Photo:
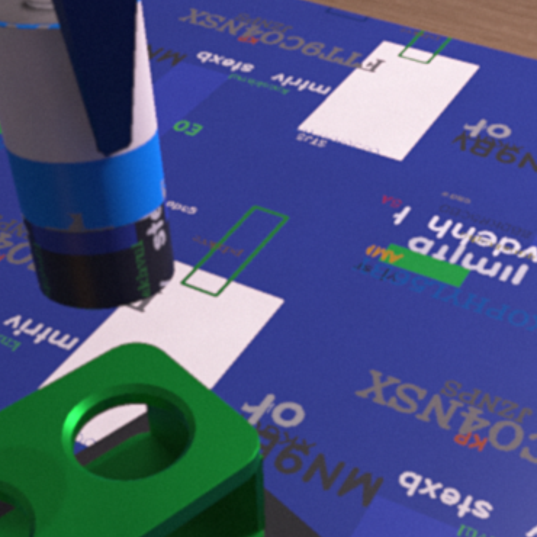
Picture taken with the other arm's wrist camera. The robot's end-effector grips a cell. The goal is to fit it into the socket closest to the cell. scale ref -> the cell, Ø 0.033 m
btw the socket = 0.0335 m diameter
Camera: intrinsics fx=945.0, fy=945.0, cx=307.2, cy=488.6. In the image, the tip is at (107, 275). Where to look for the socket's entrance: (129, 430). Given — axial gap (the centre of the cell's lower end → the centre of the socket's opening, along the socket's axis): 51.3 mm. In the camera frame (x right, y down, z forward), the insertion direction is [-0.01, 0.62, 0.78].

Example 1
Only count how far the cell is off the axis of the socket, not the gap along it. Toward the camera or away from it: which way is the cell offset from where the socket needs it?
Away
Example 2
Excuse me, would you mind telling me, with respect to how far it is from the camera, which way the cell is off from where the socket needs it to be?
Too far from the camera
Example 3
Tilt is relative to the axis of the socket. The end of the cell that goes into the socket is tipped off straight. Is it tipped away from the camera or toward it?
toward
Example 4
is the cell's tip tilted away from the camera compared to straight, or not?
no
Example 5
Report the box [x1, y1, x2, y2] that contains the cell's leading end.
[38, 243, 175, 310]
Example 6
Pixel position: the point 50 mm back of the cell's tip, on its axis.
(67, 59)
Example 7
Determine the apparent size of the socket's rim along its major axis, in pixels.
120 px
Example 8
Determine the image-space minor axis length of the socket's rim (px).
86 px
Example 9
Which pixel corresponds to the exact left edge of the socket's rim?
(69, 441)
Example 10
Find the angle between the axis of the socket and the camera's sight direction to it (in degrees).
43.1 degrees
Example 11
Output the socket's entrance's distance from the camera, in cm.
27.2 cm
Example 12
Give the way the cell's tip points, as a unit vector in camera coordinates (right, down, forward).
[0.02, 0.74, 0.67]
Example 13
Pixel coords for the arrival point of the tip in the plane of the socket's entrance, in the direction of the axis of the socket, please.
(134, 419)
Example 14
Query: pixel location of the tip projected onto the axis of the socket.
(100, 286)
